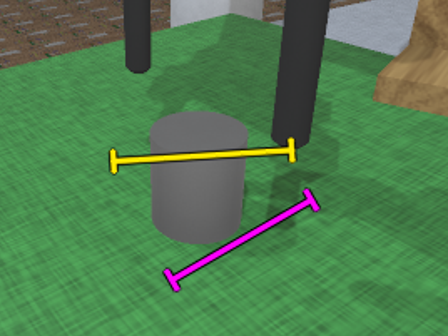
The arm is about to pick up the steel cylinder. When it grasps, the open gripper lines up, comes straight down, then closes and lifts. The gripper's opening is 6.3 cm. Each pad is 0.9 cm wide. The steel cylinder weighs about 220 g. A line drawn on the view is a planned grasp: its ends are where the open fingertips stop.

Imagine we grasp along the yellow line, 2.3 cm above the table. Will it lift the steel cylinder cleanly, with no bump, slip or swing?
Yes.
